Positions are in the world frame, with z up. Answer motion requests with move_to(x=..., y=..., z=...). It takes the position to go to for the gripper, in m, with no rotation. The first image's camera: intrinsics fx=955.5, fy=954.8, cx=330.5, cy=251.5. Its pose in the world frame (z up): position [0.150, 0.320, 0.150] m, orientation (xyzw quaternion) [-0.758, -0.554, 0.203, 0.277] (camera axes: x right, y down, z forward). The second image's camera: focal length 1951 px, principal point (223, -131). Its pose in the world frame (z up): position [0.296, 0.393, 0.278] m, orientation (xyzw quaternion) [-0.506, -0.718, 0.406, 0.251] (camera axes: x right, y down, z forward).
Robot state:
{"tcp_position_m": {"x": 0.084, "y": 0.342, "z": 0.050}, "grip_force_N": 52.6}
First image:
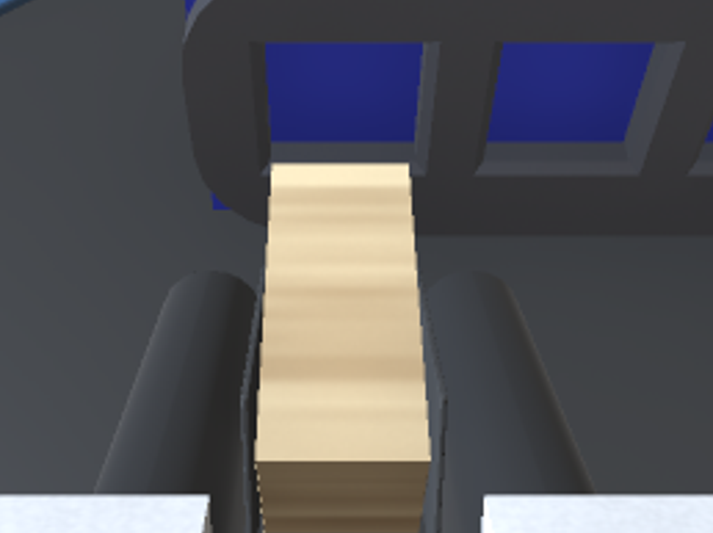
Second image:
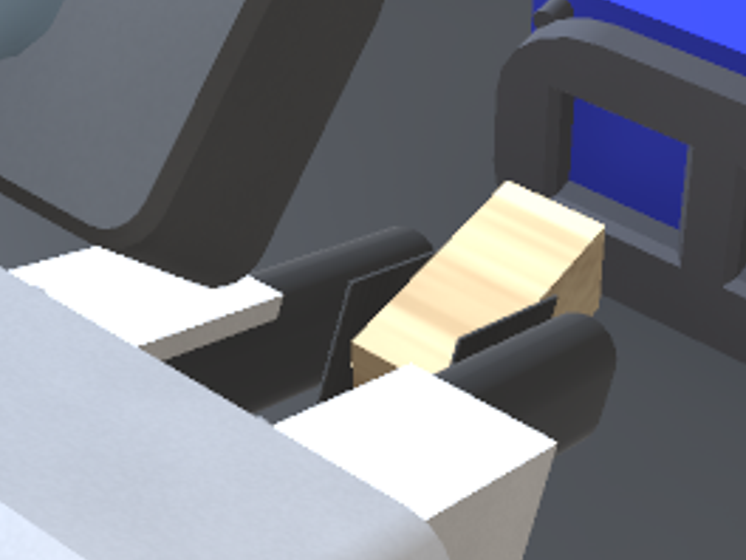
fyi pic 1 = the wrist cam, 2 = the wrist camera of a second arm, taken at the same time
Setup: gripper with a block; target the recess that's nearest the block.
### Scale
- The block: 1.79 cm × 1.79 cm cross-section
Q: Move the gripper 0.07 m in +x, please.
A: move_to(x=0.154, y=0.342, z=0.050)
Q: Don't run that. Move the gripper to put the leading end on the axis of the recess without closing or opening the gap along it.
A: move_to(x=0.084, y=0.343, z=0.051)
